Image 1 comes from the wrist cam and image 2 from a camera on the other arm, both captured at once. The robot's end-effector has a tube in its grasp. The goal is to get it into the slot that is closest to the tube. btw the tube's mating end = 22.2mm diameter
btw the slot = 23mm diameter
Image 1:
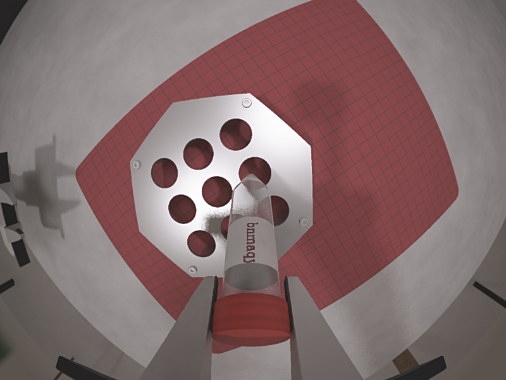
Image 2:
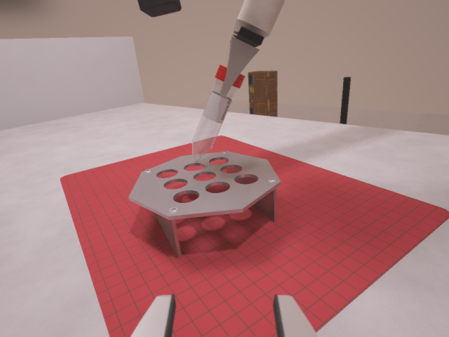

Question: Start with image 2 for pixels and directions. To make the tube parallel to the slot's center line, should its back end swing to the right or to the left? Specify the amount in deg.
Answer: Left, 28°
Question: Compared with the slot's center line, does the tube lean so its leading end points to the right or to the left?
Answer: Left
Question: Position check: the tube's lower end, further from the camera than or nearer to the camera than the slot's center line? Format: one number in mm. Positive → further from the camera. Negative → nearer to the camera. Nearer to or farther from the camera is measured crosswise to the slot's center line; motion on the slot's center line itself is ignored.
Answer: -2.7
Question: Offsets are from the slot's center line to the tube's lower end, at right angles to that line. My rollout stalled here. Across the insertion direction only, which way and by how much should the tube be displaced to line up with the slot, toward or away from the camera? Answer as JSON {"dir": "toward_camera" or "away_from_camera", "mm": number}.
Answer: {"dir": "away_from_camera", "mm": 2.7}
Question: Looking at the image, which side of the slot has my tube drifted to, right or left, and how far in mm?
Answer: Right, 1.8 mm
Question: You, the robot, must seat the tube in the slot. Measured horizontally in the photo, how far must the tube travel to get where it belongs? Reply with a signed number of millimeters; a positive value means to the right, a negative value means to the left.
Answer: -1.8 mm
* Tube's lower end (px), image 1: (251, 177)
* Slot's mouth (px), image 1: (255, 173)
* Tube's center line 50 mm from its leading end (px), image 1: (251, 234)
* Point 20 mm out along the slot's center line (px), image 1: (254, 175)
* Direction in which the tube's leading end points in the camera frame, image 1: [0.00, -0.58, 0.82]
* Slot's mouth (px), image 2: (194, 166)
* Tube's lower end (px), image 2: (195, 160)
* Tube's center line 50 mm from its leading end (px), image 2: (212, 117)
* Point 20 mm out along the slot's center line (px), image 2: (191, 149)
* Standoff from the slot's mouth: 8.1 mm
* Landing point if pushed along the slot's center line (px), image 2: (195, 167)
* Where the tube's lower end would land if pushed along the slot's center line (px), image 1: (251, 176)
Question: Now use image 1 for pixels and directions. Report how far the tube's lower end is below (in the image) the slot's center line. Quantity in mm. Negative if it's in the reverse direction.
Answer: 2.2
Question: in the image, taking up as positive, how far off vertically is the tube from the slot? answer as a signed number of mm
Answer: -2.2 mm
